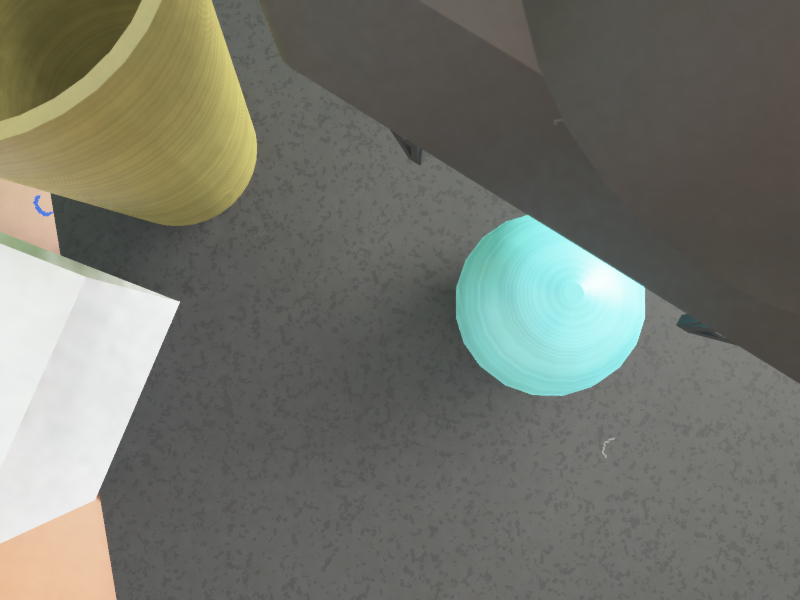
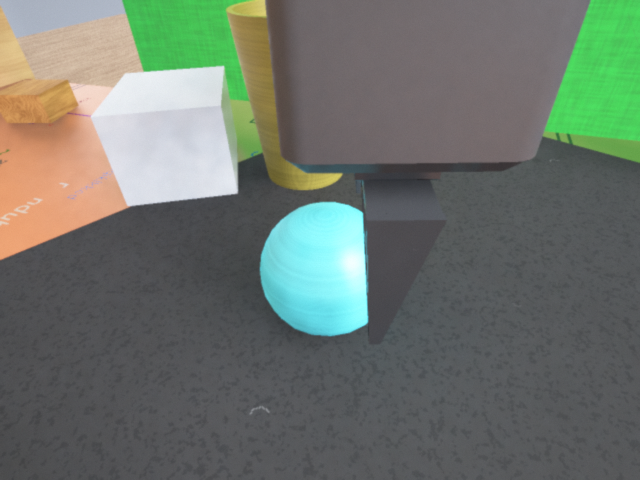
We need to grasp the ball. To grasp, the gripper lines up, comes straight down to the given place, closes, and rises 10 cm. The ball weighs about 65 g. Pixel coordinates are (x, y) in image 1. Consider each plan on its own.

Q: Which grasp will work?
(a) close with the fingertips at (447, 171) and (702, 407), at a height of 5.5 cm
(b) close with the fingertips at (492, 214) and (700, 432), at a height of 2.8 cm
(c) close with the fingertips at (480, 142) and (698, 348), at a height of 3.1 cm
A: (b)

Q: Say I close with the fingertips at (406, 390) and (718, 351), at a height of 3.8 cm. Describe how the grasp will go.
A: It slips out as the fingers close.
